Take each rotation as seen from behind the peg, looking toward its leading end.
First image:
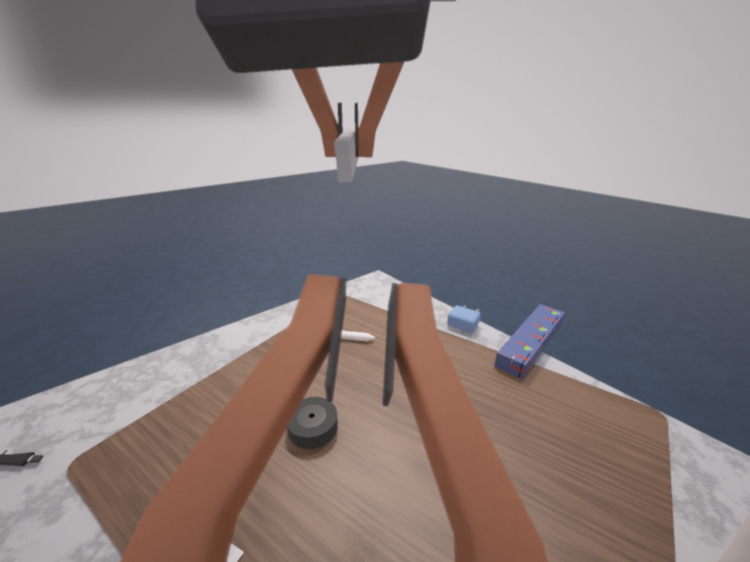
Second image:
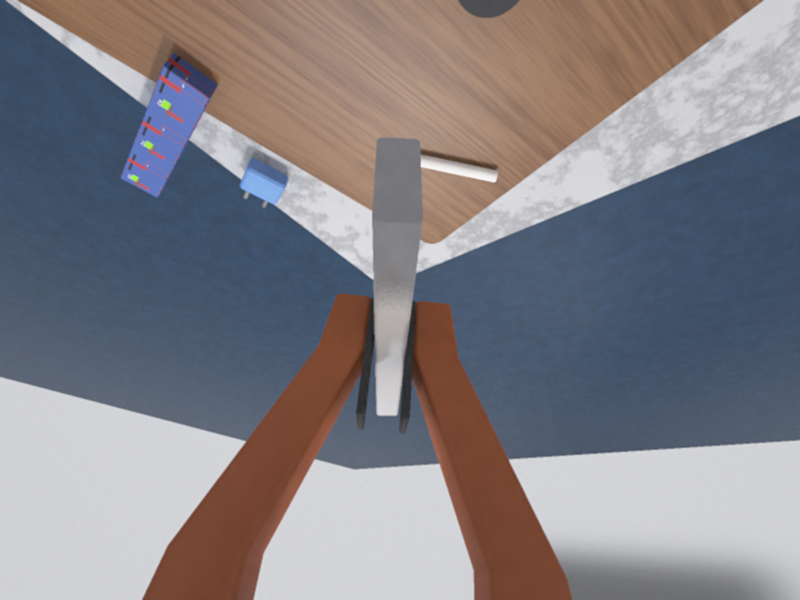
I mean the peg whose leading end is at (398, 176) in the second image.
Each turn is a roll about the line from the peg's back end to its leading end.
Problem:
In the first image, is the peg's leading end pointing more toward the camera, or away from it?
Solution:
toward
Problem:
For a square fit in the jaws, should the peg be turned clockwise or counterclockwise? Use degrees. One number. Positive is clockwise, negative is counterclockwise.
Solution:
-4
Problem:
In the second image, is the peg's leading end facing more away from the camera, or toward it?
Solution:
toward
